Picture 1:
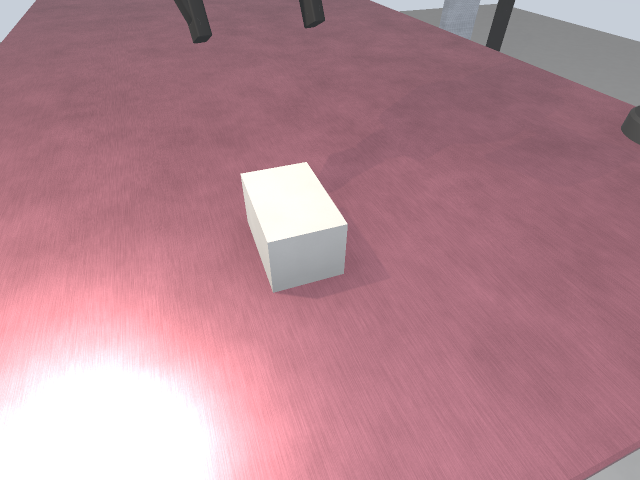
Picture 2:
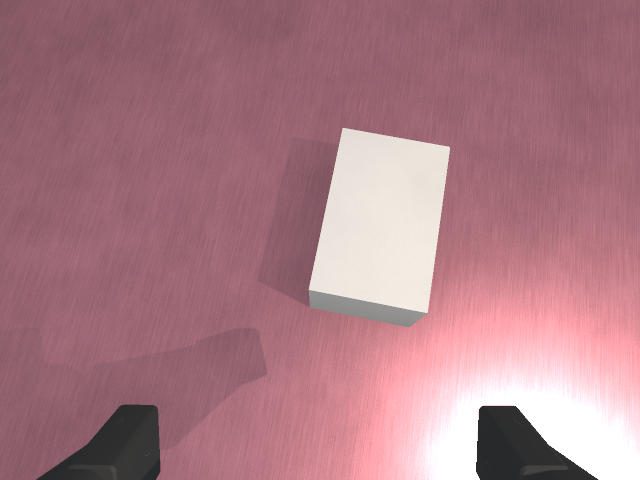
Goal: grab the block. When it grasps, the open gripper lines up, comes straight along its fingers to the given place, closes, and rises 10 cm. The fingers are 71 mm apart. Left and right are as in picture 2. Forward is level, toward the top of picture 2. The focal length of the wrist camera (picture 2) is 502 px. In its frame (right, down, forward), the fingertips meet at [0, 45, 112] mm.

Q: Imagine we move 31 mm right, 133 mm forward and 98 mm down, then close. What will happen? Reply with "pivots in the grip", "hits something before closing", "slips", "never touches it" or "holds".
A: slips
